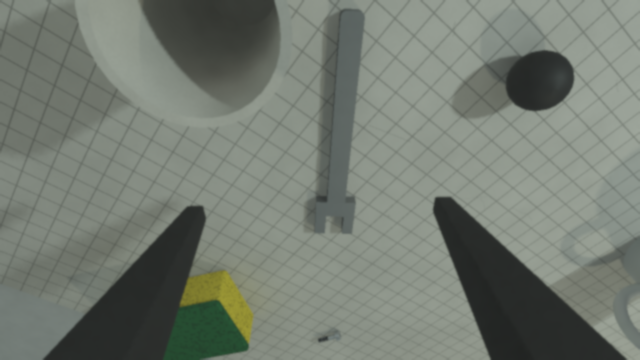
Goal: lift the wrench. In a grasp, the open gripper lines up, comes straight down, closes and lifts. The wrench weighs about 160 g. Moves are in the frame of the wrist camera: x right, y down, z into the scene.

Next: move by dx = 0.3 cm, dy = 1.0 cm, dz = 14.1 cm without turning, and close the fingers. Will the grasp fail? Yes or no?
No
